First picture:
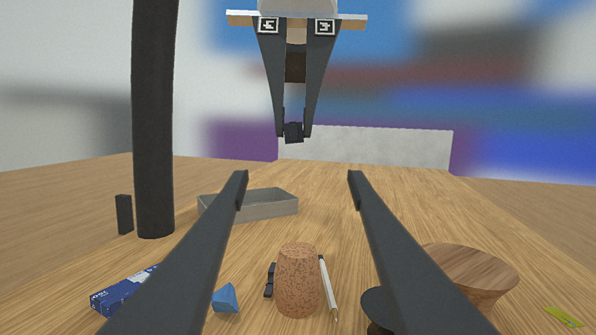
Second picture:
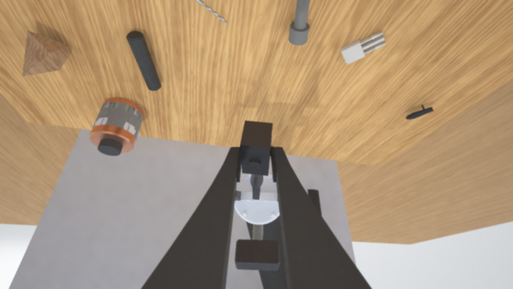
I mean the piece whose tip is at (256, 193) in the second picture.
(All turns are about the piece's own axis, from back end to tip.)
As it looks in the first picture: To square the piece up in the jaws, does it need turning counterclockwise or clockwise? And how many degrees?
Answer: Clockwise, 7.1°
